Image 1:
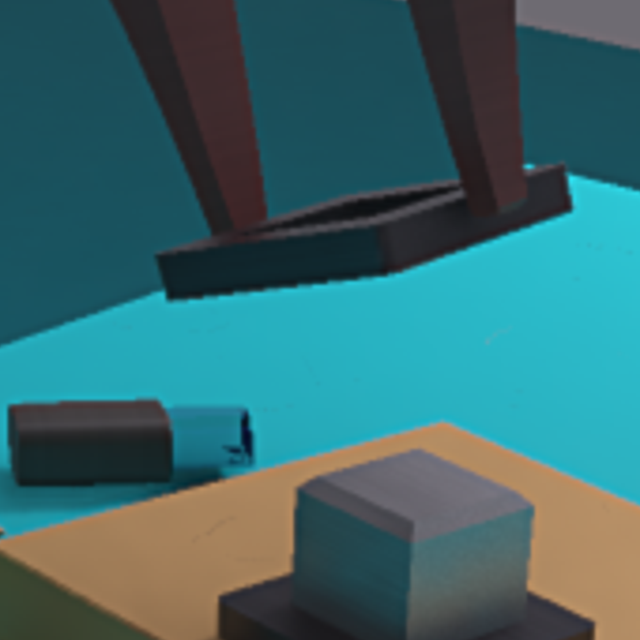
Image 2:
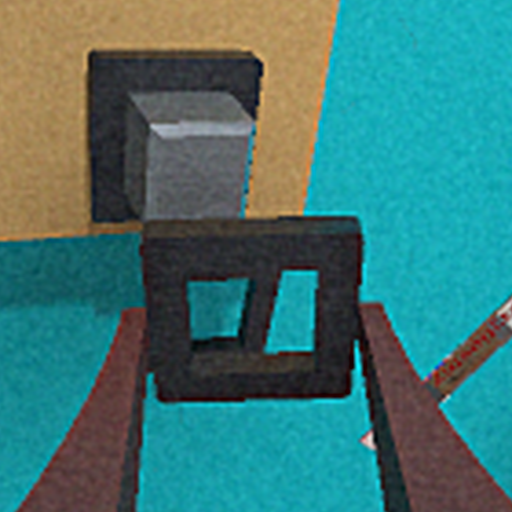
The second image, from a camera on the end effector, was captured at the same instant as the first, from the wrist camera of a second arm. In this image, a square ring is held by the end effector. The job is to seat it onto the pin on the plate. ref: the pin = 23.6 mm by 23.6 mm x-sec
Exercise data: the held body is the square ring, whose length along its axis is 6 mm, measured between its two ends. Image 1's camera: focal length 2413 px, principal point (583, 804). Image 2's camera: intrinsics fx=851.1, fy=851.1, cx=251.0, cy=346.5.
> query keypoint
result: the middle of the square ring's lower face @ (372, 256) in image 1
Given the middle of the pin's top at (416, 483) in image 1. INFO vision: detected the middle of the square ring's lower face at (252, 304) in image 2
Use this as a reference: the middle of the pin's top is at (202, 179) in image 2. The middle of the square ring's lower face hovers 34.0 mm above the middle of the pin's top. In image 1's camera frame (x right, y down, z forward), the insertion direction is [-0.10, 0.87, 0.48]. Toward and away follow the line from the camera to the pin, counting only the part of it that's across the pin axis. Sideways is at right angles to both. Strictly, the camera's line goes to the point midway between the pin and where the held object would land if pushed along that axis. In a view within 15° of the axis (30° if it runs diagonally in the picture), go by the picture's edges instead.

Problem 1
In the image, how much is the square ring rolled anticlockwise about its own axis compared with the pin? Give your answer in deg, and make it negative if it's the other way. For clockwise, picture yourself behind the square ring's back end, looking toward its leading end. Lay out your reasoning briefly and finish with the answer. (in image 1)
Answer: Across its leading end, its midline runs from (262, 270) to (491, 241)
Matched to the pin, that would run from (277, 265) to (476, 246)
So it's rolled about 8° anticlockwise
Answer: +8

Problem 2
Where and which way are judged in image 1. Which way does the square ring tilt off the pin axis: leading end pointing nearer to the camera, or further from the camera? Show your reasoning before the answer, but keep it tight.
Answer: If it were straight, the square ring would be seen about 73° from end-on
It's seen about 84° from end-on
Its back end leans 84 - 73 = 11° further from the camera, so its leading end points nearer to the camera
Answer: Nearer

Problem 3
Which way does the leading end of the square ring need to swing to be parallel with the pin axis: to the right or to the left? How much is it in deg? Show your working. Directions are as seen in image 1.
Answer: Leading end at (372, 256)
10 mm back along its center line: (354, 179)
If it were straight, that would be at (376, 180)
The difference has a component of 22.1 px to the left
At about 7.87 px/mm, that's 22.1 / 7.87 = 2.8 mm
Its back end leans asin(2.8 / 10) = 16° that way, so its leading end points to the right
Answer: 16° left

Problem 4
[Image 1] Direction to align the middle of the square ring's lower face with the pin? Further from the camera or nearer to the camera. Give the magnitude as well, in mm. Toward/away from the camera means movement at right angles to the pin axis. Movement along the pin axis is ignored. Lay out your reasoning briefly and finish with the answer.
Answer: Image 1: leading end at (372, 256), pin at (416, 483)
Image 2: leading end at (252, 304), pin at (202, 179)
Let g be the gap along the axis, d the offset away from image 1's camera, and s the offset to the right in image 1
s ≈ -7.7 mm
In image 1 it looks 28.8 mm out along the axis: 0.93 g + 0.37 d = 28.8
In image 2 it looks 24.8 mm out along the axis: 0.52 g - 0.85 d - 0.11 s = 24.8
Solving: g = 33.9 mm, d = -7.4 mm
Answer: 7.4 mm further
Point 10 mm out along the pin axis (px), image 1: (420, 415)
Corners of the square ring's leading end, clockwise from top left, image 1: (160, 303), (355, 240), (580, 210), (392, 276)
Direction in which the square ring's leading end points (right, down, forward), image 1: [0.20, 0.92, 0.33]
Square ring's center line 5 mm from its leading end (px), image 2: (252, 320)
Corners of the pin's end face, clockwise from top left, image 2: (161, 136), (249, 134), (239, 217), (156, 222)
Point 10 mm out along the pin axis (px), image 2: (217, 199)
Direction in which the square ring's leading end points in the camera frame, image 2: [-0.03, -0.64, 0.77]
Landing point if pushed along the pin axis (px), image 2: (198, 223)
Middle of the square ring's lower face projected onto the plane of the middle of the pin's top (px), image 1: (359, 499)

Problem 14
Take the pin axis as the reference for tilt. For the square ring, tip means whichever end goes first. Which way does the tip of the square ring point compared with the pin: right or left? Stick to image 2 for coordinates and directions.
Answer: Right
